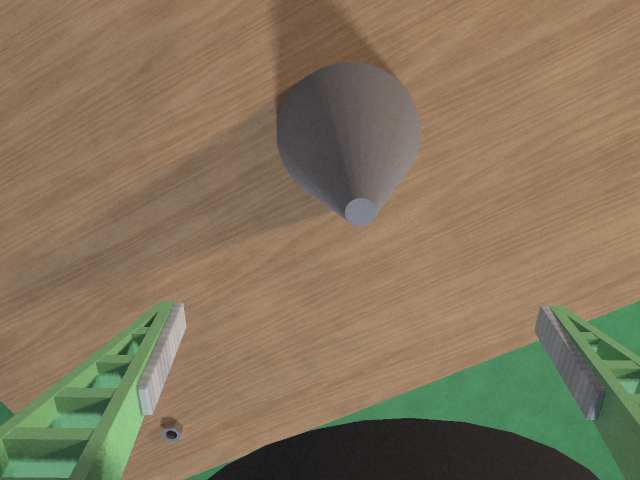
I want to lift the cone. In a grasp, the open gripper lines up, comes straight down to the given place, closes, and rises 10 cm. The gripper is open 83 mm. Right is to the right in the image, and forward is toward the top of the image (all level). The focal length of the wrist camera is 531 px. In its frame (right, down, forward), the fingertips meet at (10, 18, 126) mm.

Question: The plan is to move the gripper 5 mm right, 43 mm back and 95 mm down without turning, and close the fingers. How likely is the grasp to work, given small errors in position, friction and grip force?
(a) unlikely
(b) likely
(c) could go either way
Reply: a
